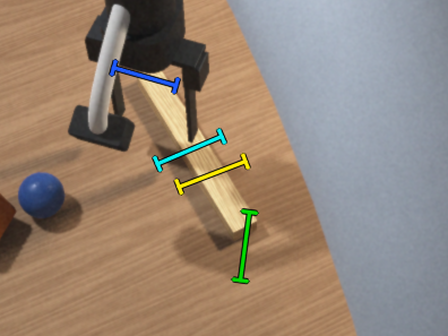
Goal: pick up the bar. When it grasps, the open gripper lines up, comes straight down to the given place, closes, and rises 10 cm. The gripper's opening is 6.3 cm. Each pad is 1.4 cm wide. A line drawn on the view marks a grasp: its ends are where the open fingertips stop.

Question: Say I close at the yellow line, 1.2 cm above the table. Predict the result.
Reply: It's held firmly, and lifts cleanly.
